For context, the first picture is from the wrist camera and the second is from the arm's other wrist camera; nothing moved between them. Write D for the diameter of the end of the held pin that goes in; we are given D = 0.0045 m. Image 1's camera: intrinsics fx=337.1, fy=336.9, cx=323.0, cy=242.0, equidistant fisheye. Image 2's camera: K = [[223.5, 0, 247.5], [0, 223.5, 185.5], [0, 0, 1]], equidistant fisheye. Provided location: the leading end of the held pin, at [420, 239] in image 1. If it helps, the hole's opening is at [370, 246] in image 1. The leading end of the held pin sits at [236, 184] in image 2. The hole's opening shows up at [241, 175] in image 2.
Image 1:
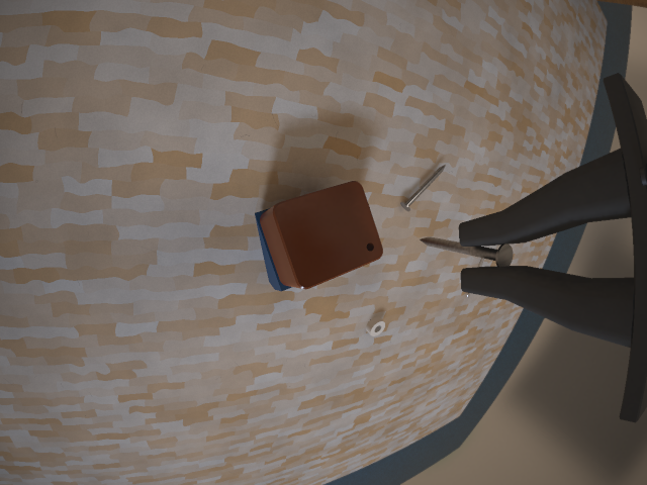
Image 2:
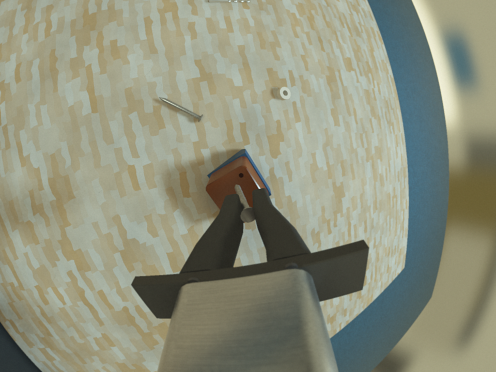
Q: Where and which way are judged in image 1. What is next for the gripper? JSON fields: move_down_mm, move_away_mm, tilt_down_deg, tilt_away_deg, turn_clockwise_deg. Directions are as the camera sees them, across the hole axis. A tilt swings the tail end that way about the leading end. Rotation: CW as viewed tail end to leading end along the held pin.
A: {"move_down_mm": 0.8, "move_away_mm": -6.7, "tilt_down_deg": -11, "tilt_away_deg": 1, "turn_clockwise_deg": 0}

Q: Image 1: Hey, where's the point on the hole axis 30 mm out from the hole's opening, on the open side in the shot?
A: [400, 243]

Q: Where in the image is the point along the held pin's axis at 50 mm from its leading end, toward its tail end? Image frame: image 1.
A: [501, 256]

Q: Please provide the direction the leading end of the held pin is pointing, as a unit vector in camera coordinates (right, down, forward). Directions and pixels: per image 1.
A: [-0.38, -0.13, 0.91]

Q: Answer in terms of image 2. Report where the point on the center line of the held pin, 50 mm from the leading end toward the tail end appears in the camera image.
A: [248, 213]

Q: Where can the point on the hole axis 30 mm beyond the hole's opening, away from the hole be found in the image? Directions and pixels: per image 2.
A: [240, 188]

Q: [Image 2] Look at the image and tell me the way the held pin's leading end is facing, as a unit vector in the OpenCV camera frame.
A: [-0.19, -0.35, 0.92]

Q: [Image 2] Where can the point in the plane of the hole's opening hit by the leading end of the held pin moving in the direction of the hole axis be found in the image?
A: [238, 169]

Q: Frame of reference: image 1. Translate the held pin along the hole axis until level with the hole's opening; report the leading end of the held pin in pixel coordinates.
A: [379, 244]

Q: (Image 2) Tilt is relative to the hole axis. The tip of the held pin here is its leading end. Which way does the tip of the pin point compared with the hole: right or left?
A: Left

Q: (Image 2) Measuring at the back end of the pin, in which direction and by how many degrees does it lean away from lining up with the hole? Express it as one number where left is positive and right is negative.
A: -11°
